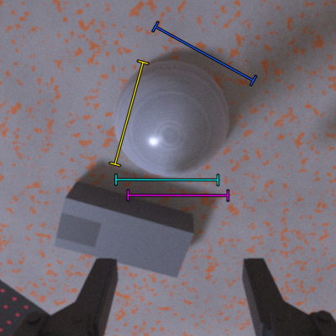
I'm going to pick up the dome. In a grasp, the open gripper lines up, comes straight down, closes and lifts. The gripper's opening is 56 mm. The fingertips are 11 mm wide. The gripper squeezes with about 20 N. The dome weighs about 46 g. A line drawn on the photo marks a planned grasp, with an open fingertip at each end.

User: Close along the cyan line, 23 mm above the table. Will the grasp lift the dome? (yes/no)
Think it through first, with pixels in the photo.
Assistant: Open fingertips: [116, 179] and [217, 180]
Way in: clear.
The fingers overlap it by 1 mm from their tips.
They only catch its edge, so the first finger pushes it aside.
Answer: no
